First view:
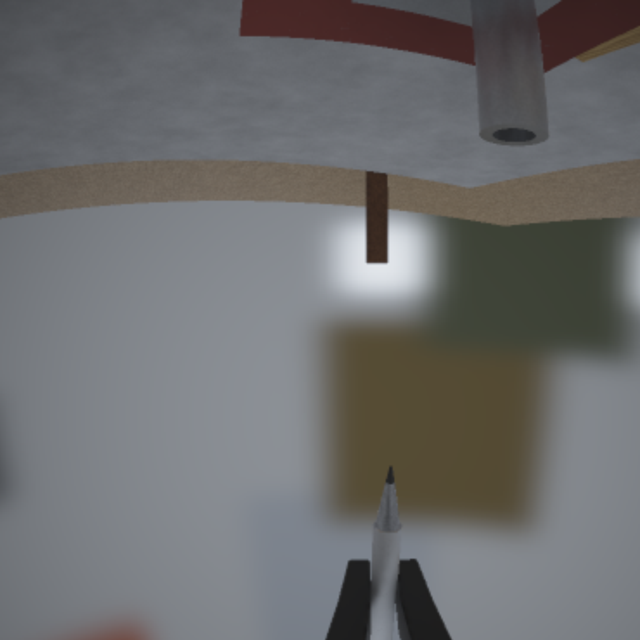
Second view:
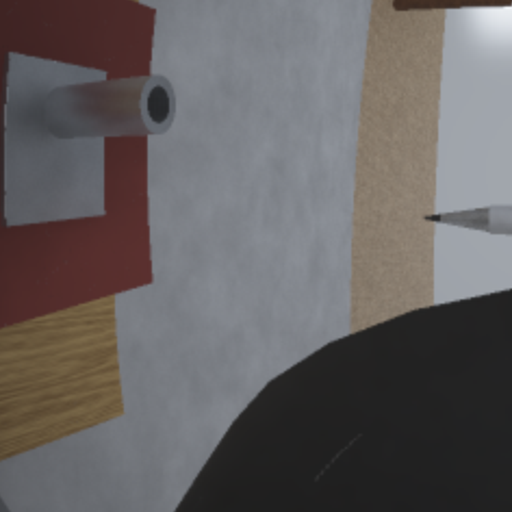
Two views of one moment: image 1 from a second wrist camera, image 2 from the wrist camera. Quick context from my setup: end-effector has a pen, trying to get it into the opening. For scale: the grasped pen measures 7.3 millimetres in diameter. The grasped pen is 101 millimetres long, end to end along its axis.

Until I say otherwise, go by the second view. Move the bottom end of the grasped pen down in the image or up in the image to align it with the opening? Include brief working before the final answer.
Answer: Leading end at [424, 217], opening at [158, 104]
Gap along the axis ≈ 80.4 mm
Pushed straight in, it lands at [164, 211]
Its miss has a component of 106.8 px down in the image
Scale that way ≈ 3.52 px/mm
Offset = 106.8 / 3.52 = 30.3 mm
Final answer: up
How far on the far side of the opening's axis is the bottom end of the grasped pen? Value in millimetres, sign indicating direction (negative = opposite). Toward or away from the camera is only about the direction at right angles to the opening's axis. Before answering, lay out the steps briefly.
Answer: The second view: leading end at [424, 217], opening at [158, 104]
The first view: leading end at [391, 466], opening at [514, 135]
Let g be the gap along the axis, d the offset away from the second view's camera, and s the offset downward in the second view
s ≈ 30.4 mm
In the second view it looks 60.9 mm out along the axis: 0.77 g + 0.64 d - 0.07 s = 60.9
In the first view it looks -26.3 mm across the axis (right is positive): -0.57 d - 0.82 s = -26.3
Solving: g = 79.9 mm, d = 2.4 mm
Final answer: 2.4
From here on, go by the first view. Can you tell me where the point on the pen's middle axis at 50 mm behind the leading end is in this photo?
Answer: [381, 622]
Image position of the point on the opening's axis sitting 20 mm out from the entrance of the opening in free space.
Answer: [516, 213]
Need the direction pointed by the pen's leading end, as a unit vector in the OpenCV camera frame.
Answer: [0.03, -0.95, -0.30]
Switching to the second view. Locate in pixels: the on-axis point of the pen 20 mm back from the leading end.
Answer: [505, 219]
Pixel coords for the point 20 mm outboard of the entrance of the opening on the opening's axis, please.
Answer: [212, 101]
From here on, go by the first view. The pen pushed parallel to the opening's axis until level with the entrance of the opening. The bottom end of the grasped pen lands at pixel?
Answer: [392, 117]
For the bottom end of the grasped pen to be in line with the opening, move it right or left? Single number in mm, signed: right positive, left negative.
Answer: 28.0
